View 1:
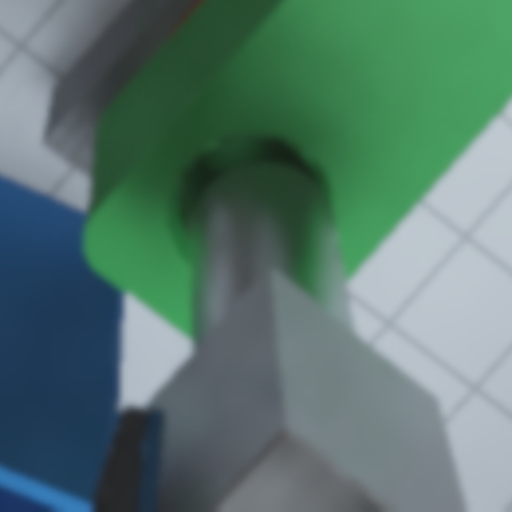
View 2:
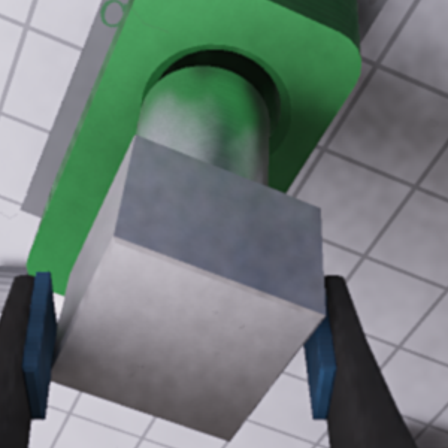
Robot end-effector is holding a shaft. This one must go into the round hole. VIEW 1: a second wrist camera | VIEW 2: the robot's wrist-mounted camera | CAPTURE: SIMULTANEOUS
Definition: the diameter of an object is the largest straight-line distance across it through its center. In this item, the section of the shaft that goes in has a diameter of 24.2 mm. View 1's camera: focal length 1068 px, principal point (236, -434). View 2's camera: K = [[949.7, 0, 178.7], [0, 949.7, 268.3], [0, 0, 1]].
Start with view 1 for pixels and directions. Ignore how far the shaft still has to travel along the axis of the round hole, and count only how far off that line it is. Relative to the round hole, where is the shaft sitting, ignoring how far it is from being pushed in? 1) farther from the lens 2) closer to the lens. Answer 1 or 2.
1

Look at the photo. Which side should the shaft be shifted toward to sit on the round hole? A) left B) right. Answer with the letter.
A

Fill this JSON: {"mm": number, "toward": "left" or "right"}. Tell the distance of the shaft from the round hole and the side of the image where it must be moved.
{"mm": 2, "toward": "left"}
